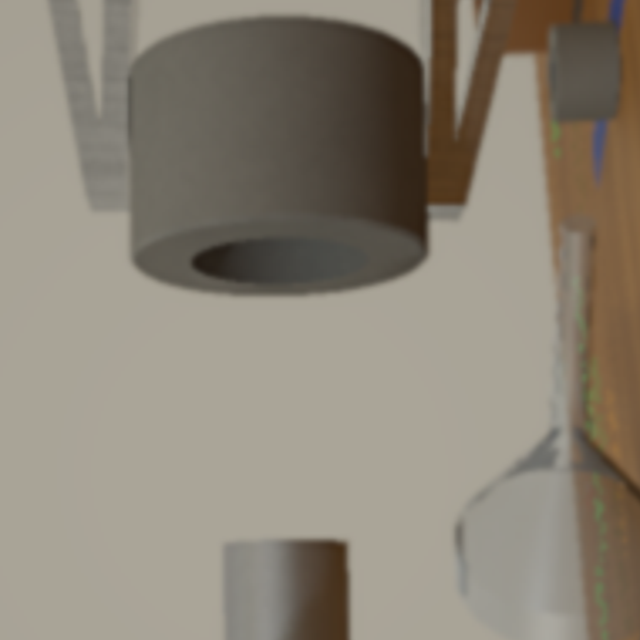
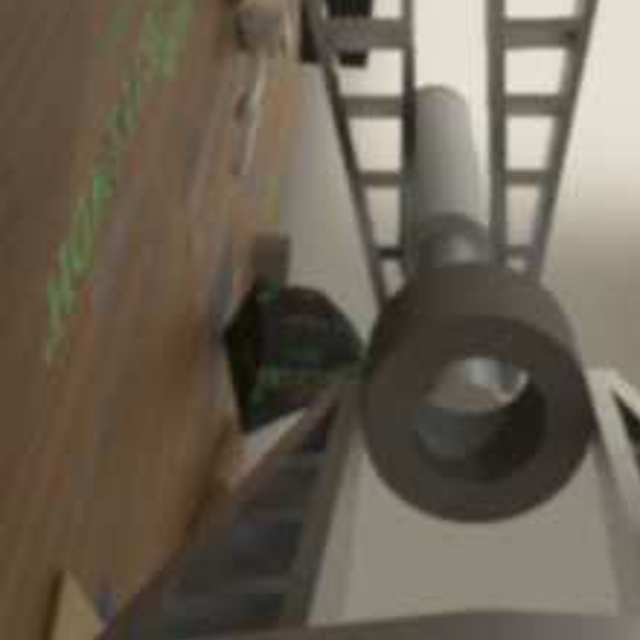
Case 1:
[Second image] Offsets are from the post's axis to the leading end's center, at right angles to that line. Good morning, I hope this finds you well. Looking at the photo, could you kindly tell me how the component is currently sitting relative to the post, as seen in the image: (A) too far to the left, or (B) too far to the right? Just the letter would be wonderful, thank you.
B
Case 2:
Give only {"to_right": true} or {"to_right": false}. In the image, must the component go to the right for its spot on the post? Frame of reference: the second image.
{"to_right": false}
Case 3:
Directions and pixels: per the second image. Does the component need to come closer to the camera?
No.
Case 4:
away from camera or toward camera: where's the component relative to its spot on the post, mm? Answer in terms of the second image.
toward camera, 17.8 mm
